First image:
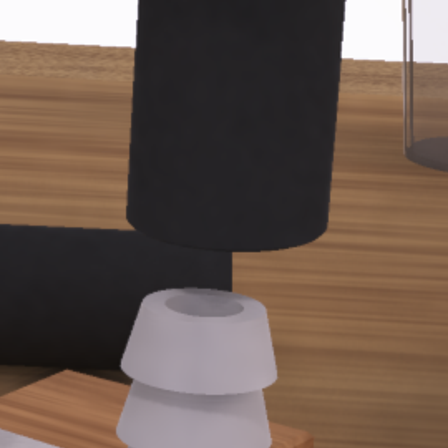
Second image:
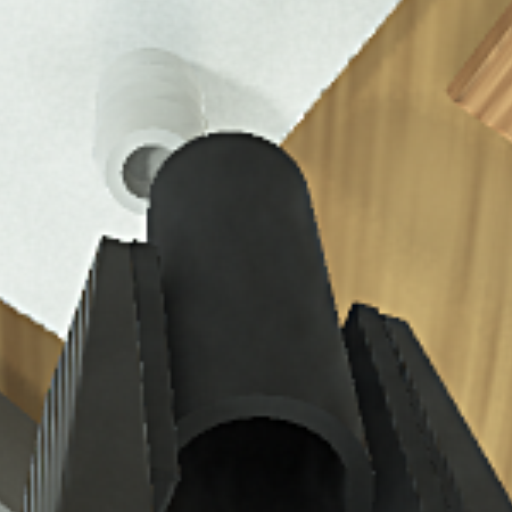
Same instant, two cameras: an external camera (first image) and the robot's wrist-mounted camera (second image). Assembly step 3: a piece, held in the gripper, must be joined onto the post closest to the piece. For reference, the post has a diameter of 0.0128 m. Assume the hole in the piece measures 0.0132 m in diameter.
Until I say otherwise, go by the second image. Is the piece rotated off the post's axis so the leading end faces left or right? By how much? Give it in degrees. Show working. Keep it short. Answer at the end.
Leading end at x=229, y=206
50 mm back along its center line: x=255, y=492
If it were straight, that would be at x=275, y=501
The difference has a component of 19.4 px left
At about 14.23 px/mm, that's 19.4 / 14.23 = 1.4 mm
Its back end leans asin(1.4 / 50) = 2° that way, so its leading end points right
Final answer: right, 2°
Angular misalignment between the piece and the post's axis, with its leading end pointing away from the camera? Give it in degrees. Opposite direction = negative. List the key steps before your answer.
If it were straight, the piece would be seen about 25° from end-on
It's seen about 24° from end-on
Its back end leans 25 - 24 = 1° towards the camera, so its leading end points away from the camera
Final answer: +1
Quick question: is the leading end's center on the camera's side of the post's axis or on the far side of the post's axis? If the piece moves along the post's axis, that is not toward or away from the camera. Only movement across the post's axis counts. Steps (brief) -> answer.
The second image: leading end at x=229, y=206, post at x=152, y=172
The first image: leading end at x=226, y=223, post at x=204, y=305
Let g be the gap along the axis, d the offset away from the second image's camera, and s the offset to the right in the second image
s ≈ 7.5 mm
In the second image it looks 3.7 mm out along the axis: 0.39 g + 0.92 d - 0.06 s = 3.7
In the first image it looks 6.9 mm out along the axis: 0.96 g + 0.04 d + 0.28 s = 6.9
Solving: g = 4.9 mm, d = 2.4 mm
Final answer: far side
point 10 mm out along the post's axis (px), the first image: x=213, y=185
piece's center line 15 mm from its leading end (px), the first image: x=238, y=45
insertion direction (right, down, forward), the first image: [-0.03, 0.94, 0.35]
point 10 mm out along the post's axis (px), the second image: x=154, y=212
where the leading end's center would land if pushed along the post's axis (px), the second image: x=225, y=187
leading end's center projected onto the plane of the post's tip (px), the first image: x=221, y=280
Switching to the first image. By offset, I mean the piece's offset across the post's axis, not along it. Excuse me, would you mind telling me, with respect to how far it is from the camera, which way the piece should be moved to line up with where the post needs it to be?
Nearer the camera
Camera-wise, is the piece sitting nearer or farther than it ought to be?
farther
